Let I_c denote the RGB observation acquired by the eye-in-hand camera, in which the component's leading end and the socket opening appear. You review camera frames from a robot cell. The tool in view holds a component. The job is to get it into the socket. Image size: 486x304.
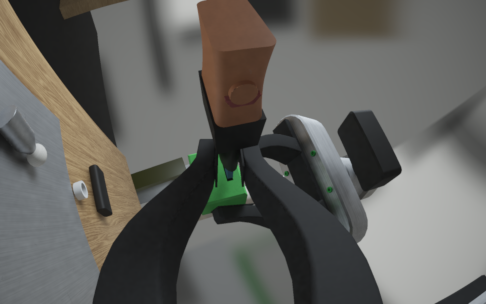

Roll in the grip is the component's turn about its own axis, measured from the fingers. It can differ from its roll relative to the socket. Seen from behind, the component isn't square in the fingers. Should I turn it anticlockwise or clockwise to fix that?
clockwise

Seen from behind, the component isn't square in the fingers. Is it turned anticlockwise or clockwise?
anticlockwise

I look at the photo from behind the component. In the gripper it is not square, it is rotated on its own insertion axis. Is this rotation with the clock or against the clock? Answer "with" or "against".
against
